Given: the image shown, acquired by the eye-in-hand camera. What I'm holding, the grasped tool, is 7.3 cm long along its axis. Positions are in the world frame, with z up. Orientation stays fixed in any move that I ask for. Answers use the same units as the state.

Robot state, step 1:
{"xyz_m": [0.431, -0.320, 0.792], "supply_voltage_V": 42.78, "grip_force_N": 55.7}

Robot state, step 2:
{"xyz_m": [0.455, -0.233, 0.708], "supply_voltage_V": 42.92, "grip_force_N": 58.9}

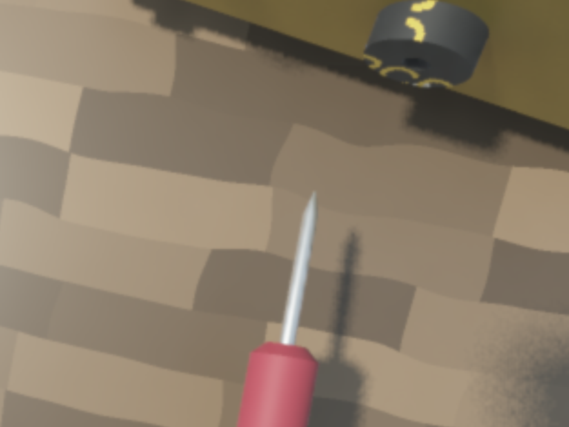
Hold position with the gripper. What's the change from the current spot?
[0.000, 0.000, 0.000]
